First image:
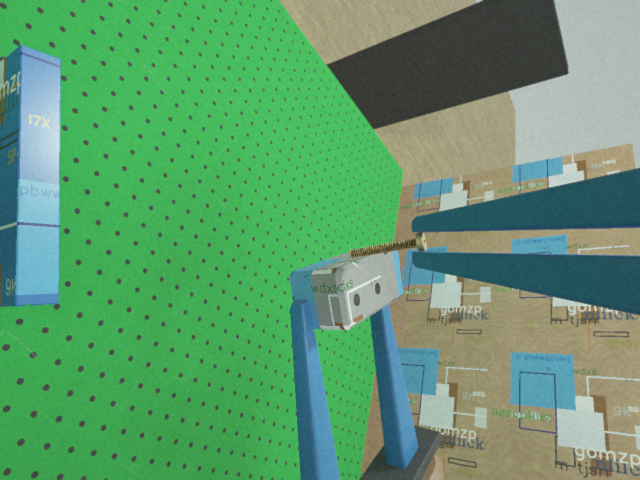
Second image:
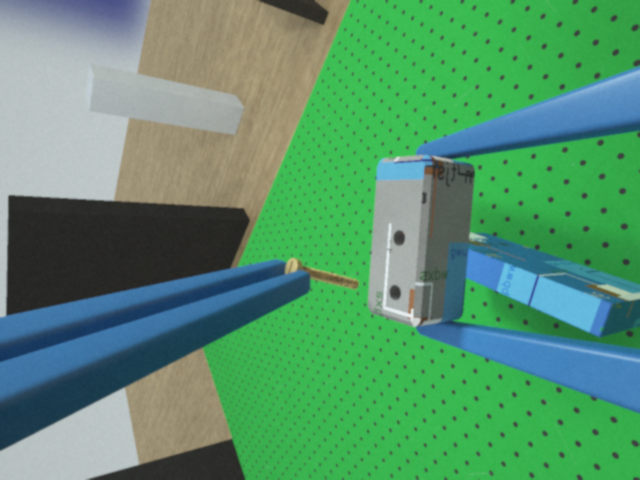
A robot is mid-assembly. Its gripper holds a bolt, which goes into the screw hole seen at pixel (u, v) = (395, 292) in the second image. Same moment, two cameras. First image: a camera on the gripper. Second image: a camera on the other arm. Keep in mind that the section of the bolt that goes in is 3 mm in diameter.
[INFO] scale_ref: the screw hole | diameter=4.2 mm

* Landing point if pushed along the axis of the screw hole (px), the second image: (357, 284)
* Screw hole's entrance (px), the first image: (356, 299)
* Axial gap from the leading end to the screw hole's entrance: 0.08 cm
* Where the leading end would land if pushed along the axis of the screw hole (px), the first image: (348, 254)
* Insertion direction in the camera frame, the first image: [-0.81, 0.09, 0.58]
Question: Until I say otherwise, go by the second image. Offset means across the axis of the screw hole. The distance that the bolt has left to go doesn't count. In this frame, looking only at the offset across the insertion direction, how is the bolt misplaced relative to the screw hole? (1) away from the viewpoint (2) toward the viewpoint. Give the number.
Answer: 1
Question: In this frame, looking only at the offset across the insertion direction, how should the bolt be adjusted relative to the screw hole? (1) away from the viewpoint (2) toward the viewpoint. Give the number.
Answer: 2
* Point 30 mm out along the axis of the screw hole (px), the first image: (448, 298)
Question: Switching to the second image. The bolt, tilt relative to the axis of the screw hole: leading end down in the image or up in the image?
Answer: Down
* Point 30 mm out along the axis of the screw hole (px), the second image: (303, 301)
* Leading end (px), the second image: (355, 284)
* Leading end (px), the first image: (351, 254)
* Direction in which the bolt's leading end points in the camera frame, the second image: [0.79, 0.24, 0.56]
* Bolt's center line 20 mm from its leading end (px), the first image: (413, 243)
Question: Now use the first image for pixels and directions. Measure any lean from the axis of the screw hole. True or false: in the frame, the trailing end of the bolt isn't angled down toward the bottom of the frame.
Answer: True
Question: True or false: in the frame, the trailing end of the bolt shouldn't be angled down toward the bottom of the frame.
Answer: False
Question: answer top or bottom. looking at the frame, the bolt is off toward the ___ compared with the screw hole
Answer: top
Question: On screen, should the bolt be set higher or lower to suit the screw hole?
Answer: lower
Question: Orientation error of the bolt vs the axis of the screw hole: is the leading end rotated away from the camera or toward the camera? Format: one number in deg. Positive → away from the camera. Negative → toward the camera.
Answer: -12.7
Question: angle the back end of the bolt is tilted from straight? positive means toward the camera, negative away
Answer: -12.7°
